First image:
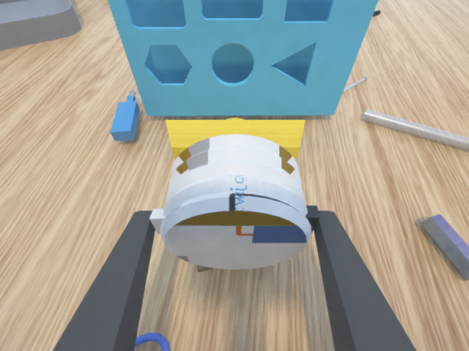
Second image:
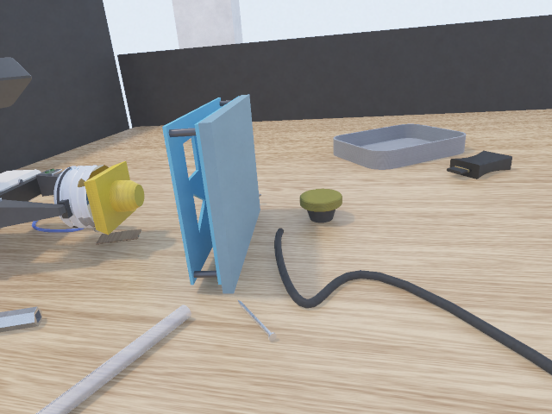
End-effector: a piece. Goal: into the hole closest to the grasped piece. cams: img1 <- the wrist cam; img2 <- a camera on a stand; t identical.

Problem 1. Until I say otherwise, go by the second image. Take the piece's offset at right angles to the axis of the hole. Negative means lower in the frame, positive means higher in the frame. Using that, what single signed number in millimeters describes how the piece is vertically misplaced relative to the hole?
-2.5 mm
